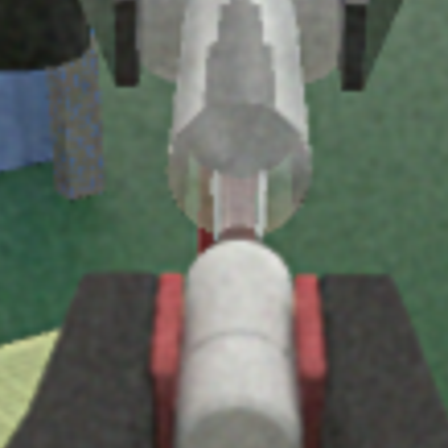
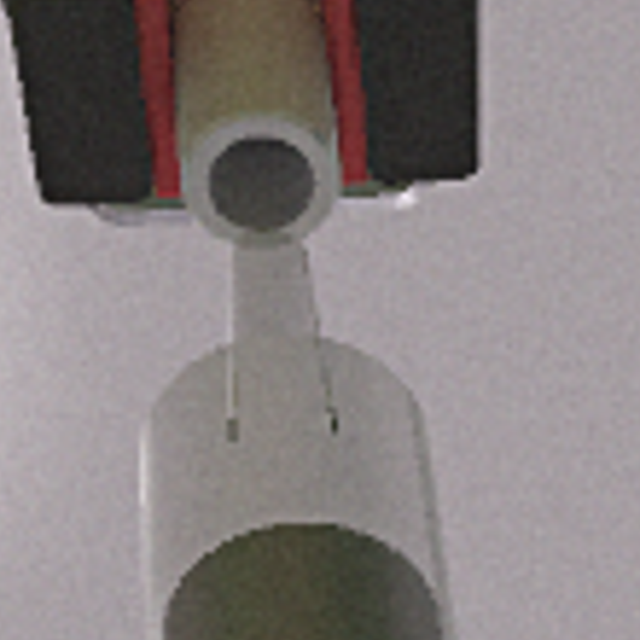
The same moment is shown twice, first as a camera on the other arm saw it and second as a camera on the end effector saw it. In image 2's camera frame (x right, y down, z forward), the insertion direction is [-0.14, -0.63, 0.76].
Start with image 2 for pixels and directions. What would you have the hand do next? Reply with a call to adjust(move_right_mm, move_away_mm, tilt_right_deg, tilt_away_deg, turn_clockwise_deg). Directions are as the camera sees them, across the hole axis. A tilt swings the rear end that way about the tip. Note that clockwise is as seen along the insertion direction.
adjust(0.0, 0.0, 0, 0, 0)

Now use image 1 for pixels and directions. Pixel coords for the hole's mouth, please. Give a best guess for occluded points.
[238, 287]

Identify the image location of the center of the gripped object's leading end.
[238, 247]

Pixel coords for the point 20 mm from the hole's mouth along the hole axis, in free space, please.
[239, 205]

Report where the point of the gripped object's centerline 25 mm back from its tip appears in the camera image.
[239, 156]

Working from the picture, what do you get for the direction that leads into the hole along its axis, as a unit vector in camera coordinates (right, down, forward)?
[0.03, 0.46, -0.89]

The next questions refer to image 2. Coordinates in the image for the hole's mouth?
[261, 184]

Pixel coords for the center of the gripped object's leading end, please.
[268, 262]

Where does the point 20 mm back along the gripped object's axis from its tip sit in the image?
[285, 452]

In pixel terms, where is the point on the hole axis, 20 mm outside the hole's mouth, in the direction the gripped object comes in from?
[277, 361]

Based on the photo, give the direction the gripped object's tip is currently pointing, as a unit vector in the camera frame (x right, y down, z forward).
[-0.14, -0.63, 0.76]

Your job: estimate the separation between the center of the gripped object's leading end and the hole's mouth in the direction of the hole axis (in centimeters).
0.93

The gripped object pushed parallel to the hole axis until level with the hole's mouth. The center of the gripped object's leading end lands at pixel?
[261, 184]

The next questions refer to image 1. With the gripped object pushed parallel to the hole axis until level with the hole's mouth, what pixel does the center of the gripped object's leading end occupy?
[238, 287]

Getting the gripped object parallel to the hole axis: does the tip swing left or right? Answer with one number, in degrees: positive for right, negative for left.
0
